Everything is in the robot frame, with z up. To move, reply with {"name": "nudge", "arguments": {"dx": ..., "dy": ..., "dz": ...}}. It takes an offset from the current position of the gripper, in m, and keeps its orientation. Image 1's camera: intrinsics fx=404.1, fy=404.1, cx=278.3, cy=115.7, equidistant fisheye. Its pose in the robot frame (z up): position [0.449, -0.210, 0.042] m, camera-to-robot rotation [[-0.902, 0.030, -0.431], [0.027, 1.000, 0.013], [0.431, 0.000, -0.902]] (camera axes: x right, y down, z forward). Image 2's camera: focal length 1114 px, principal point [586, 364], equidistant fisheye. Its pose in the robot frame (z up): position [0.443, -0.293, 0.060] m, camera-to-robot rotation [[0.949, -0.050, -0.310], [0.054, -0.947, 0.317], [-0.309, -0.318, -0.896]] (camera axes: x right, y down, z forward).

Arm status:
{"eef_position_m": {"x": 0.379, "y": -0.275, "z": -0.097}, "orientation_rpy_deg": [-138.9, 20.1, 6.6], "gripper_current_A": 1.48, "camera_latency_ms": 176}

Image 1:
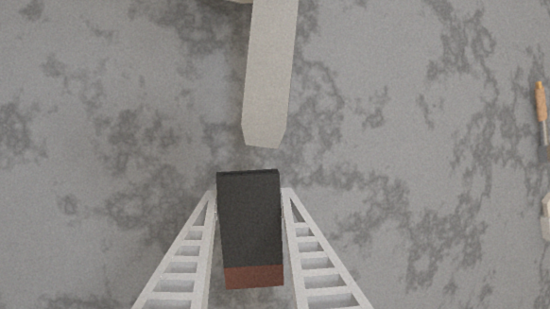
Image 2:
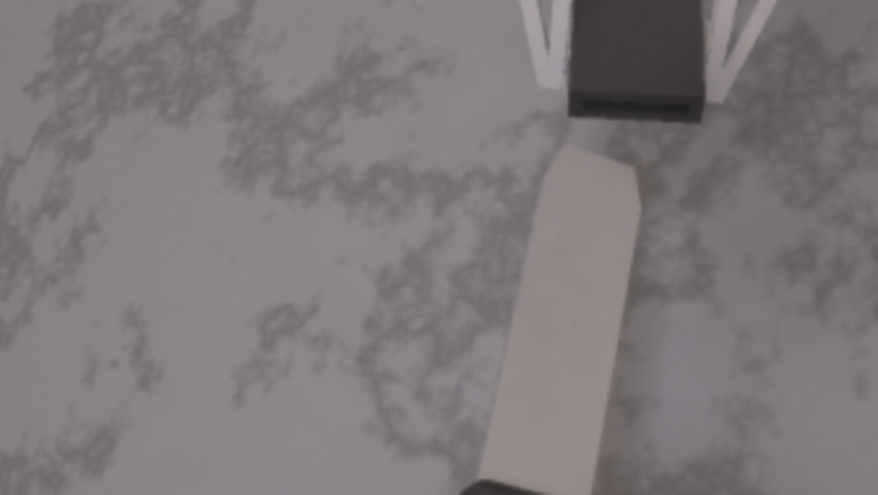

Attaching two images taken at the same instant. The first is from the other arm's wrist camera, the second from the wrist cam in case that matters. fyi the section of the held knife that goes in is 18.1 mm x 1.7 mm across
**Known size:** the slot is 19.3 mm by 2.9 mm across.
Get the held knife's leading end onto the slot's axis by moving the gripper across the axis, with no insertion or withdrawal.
{"name": "nudge", "arguments": {"dx": 0.007, "dy": 0.000, "dz": 0.000}}

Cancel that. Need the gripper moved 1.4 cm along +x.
{"name": "nudge", "arguments": {"dx": 0.014, "dy": 0.000, "dz": 0.000}}
